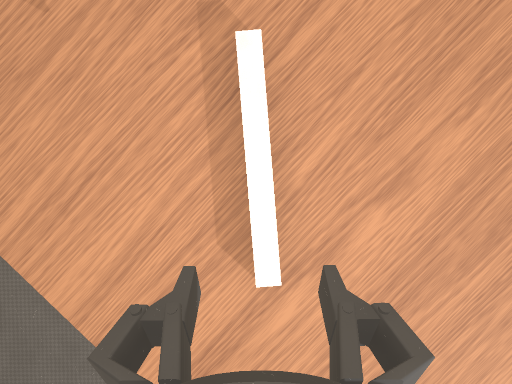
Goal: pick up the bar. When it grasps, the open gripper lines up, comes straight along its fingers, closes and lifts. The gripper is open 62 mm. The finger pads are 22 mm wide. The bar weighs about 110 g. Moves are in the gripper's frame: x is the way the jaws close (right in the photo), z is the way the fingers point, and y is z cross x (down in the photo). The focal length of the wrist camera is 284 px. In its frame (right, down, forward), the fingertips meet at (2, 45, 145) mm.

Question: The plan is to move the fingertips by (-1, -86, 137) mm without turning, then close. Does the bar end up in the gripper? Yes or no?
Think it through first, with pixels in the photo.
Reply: Open fingertips: (212, 45) and (299, 44)
Their height above the table: 74 mm
Way in: clear.
Between the pads: nothing. They close 54 mm short of it.
Answer: No
